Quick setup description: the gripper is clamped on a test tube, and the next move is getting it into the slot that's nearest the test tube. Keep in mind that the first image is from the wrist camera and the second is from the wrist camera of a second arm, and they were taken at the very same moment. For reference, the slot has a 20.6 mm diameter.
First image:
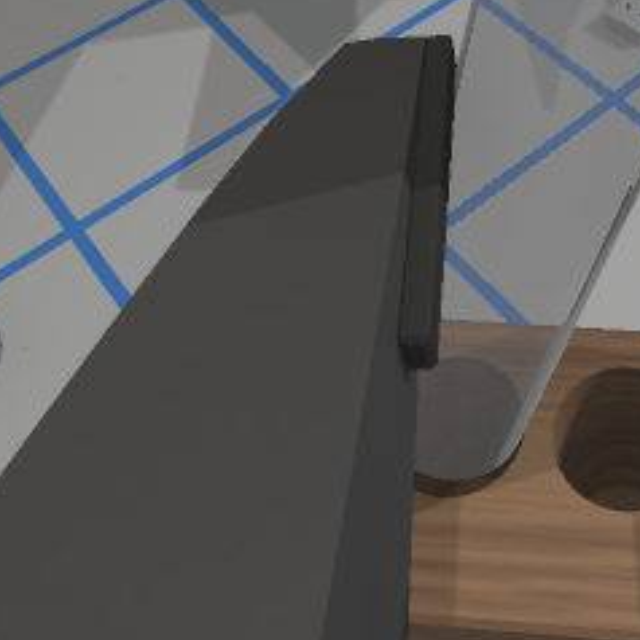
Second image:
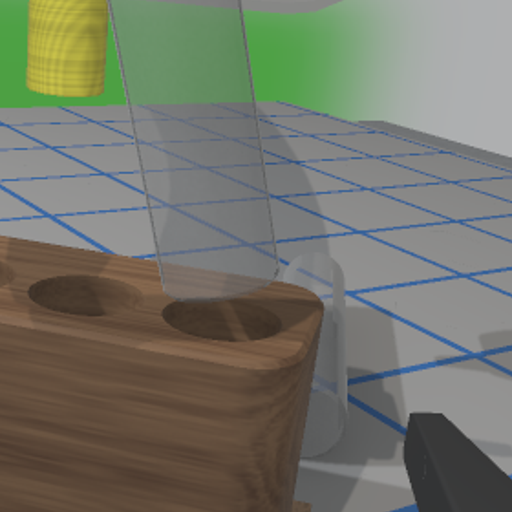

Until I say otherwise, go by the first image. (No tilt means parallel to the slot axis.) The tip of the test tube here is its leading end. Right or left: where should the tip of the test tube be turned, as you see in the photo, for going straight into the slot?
right
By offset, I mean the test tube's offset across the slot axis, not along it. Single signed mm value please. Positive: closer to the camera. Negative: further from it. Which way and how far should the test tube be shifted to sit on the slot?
-1
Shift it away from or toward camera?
Away
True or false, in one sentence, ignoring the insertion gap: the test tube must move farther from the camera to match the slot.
True, it must move farther from the camera.
